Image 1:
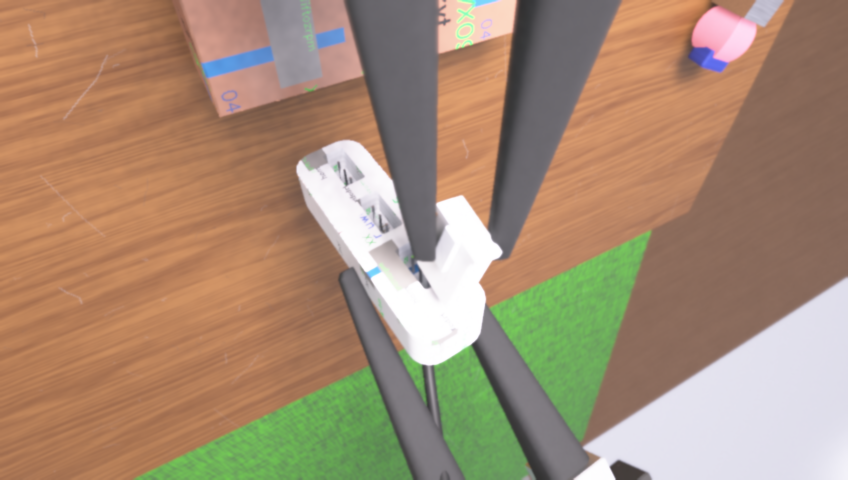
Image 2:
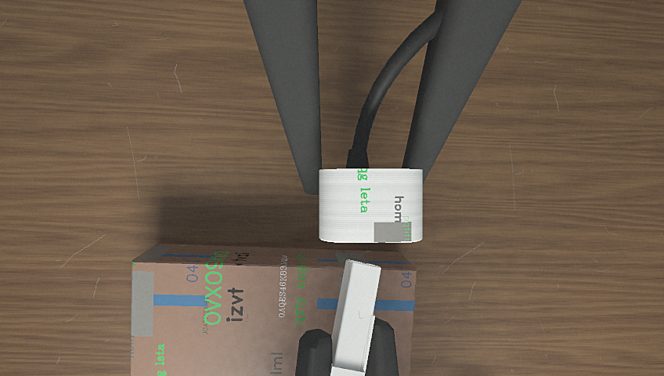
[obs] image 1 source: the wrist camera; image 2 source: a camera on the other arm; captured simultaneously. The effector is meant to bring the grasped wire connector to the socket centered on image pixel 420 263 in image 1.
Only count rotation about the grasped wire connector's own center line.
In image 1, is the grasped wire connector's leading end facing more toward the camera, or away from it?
Away

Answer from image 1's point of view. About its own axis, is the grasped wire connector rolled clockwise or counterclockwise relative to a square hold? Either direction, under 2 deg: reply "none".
Counterclockwise

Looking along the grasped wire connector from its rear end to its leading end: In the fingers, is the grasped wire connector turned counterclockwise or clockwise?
Counterclockwise
